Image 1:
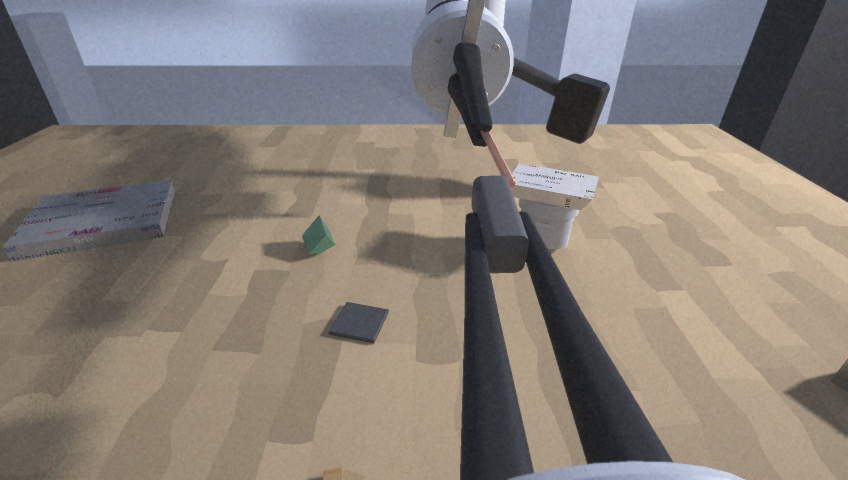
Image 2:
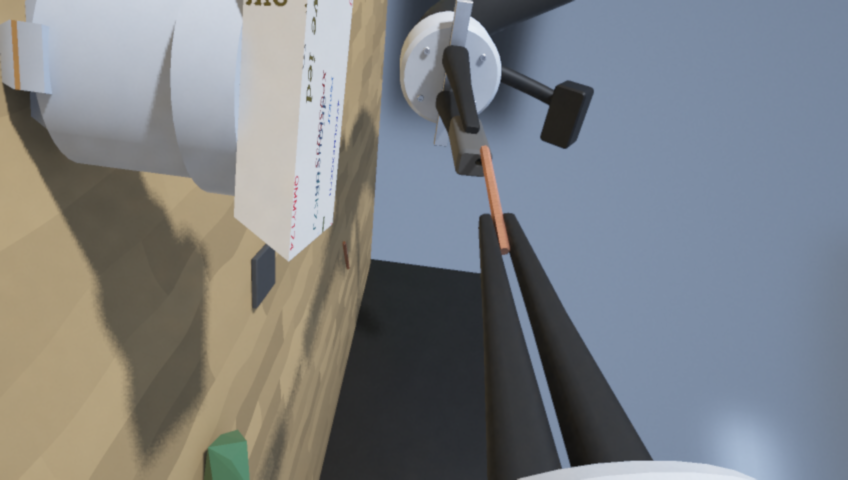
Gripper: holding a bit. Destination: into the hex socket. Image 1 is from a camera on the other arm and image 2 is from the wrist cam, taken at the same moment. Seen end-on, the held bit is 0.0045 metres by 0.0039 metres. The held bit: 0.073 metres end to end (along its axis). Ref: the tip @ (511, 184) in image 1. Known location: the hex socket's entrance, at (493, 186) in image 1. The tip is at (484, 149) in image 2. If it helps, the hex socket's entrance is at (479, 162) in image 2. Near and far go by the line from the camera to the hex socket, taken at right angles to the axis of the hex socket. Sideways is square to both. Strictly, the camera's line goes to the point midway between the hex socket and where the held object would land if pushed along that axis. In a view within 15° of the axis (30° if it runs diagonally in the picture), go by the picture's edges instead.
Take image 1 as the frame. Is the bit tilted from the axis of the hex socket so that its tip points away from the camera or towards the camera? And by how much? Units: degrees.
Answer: towards, 1°
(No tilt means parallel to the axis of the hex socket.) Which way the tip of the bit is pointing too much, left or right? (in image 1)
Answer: It points too much to the right.
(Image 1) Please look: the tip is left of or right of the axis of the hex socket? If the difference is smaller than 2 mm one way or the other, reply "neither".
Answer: right
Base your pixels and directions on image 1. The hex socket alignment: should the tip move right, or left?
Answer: left
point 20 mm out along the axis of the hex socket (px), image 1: (486, 163)
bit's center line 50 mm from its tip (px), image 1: (487, 137)
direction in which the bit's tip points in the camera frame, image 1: [0.08, 0.60, -0.80]
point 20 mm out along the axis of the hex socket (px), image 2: (485, 183)
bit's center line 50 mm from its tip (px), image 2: (496, 212)
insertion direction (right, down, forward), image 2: [-0.03, -0.62, 0.78]
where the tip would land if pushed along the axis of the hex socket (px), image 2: (484, 148)
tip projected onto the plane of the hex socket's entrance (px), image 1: (511, 185)
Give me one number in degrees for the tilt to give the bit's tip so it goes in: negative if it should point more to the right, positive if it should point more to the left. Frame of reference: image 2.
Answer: +3°
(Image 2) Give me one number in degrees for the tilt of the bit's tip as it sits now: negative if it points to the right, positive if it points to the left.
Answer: -3°
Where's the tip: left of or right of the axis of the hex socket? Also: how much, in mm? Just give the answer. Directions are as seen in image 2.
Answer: right, 4 mm
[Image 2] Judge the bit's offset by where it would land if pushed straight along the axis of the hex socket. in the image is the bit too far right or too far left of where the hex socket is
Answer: too far right
